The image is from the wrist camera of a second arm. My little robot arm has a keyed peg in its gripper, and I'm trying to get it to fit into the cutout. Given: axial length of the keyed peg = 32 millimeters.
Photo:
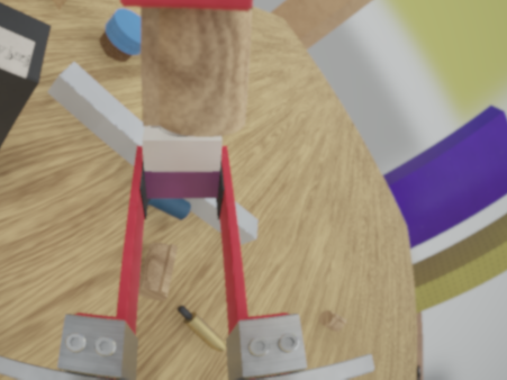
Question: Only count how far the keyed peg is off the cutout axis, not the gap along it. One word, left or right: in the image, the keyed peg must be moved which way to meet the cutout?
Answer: left
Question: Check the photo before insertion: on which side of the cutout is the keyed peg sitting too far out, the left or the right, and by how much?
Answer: The right, 5.1 mm
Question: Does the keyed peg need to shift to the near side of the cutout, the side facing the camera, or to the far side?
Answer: far
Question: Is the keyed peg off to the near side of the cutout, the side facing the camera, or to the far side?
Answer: near
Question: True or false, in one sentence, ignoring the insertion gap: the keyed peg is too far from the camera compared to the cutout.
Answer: False, it is not too far from the camera.
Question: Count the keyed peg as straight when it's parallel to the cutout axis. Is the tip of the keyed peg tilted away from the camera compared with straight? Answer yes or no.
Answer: no
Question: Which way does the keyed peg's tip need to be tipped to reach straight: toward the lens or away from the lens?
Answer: Away from the lens, by 8.5°.
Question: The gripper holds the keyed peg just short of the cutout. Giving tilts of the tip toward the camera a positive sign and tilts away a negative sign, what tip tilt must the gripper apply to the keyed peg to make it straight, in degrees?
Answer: -8.5°
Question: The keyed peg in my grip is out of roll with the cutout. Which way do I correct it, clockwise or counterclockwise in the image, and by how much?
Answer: Clockwise, by 8.6°.
